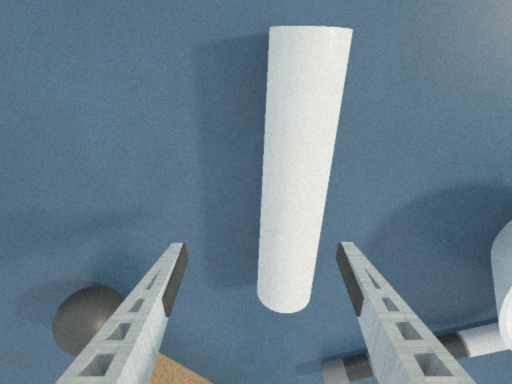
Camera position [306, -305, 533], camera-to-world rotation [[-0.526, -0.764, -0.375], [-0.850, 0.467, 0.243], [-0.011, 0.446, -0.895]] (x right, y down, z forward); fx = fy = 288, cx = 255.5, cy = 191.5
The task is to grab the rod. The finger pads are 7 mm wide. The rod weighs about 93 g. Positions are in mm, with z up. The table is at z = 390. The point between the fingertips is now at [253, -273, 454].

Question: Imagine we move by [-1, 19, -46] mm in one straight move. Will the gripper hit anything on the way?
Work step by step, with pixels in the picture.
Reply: Path of the gripper's tip: [261, 251] to [230, 210]
Height above the table: 64 mm to 17 mm
After 35 mm, a finger hits the rod at [295, 225].
Answer: Yes

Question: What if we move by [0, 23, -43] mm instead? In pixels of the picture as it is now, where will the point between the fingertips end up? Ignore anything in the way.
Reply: [220, 216]

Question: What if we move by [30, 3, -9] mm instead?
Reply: [208, 176]

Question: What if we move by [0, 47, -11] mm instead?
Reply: [165, 281]

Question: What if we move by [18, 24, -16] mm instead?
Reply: [184, 218]
